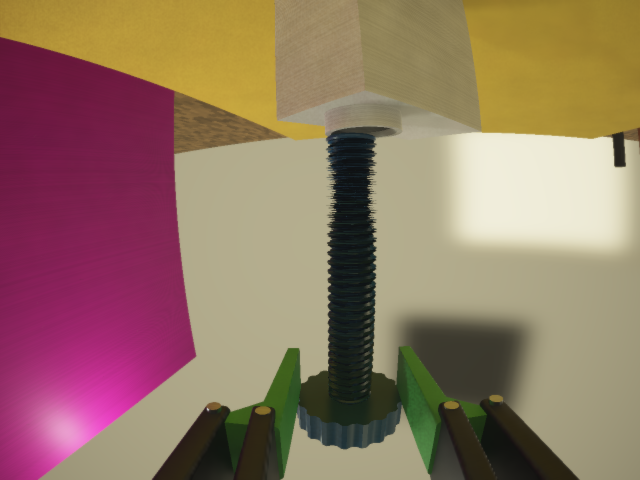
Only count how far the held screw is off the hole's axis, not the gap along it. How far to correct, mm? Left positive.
-4.9 mm
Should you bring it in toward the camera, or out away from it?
In toward the camera
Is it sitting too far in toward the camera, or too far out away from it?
Too far out away from it
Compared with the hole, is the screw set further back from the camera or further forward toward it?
Further back
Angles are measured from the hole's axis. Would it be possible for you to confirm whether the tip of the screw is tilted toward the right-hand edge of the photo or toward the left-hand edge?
It is tilted toward the right-hand edge.
